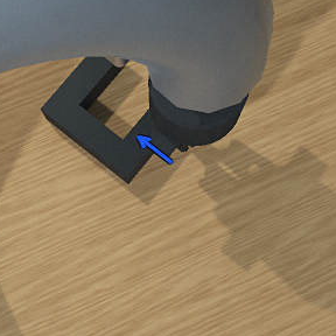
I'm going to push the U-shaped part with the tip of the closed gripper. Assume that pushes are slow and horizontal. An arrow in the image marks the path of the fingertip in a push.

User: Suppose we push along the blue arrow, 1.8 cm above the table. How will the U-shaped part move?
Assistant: It slides along with almost no turn.
